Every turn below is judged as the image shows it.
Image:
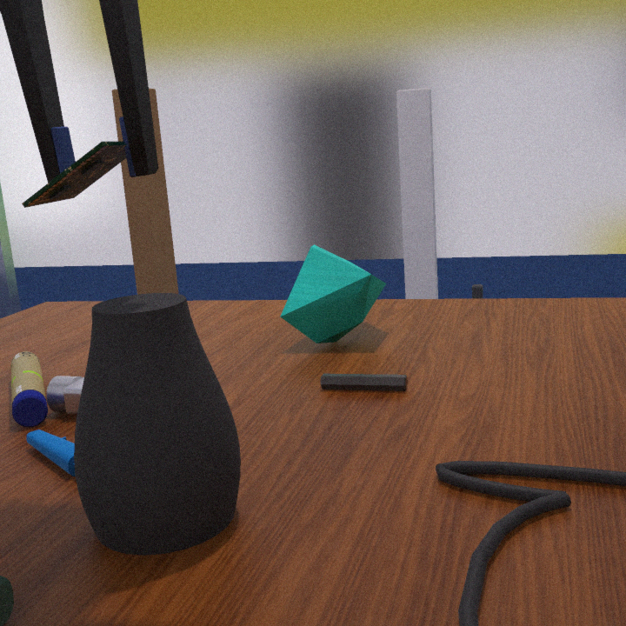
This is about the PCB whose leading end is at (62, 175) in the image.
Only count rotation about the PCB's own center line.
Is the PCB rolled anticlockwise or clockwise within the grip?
Anticlockwise
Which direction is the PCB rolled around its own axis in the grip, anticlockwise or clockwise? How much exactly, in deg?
28 degrees anticlockwise
